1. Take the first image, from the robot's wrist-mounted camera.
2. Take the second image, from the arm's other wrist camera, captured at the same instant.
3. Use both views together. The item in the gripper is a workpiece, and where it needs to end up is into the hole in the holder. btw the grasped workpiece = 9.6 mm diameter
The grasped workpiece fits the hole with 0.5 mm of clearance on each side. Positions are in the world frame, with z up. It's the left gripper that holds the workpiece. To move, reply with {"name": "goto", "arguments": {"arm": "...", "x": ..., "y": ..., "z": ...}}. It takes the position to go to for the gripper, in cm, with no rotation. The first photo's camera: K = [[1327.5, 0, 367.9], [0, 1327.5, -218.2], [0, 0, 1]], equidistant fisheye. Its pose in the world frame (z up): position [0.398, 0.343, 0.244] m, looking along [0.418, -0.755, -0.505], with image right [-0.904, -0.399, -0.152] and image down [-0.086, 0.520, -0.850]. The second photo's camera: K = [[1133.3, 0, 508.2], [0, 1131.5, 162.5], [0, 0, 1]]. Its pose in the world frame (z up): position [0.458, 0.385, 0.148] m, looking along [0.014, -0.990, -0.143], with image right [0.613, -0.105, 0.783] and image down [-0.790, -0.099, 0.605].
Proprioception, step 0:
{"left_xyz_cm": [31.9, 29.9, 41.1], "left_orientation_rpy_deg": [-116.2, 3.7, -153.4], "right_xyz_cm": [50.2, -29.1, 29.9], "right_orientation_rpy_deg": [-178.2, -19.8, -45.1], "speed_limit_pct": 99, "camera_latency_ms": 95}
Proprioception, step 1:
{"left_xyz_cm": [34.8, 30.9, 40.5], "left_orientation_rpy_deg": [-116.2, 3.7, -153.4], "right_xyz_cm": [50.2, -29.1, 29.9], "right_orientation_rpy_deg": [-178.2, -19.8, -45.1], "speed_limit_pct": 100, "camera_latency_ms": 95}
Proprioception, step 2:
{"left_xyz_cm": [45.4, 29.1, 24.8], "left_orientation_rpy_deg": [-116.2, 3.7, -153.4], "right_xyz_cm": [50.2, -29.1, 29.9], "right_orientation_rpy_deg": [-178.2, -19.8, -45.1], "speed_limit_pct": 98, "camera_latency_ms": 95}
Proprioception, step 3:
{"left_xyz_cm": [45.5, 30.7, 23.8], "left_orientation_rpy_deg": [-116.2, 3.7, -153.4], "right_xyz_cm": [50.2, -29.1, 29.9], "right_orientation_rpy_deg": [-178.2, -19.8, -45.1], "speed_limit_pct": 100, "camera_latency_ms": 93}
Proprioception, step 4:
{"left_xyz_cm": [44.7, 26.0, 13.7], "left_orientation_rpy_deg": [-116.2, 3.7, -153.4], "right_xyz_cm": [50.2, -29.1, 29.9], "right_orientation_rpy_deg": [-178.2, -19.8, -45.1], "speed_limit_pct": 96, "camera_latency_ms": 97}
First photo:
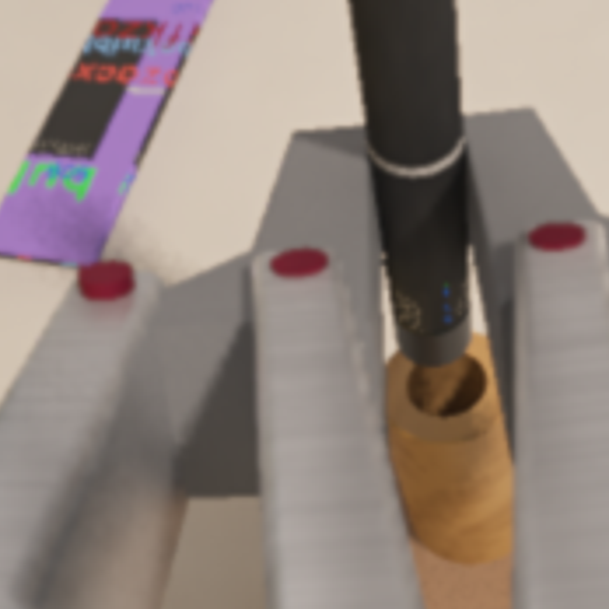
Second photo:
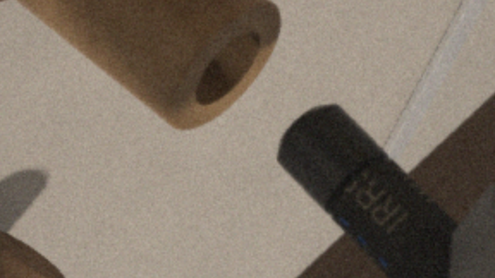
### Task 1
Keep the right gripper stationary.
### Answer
{"name": "goto", "arguments": {"arm": "right", "x": 50.2, "y": -29.1, "z": 29.9}}
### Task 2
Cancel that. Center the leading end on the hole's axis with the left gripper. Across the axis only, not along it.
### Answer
{"name": "goto", "arguments": {"arm": "left", "x": 44.7, "y": 25.9, "z": 13.7}}
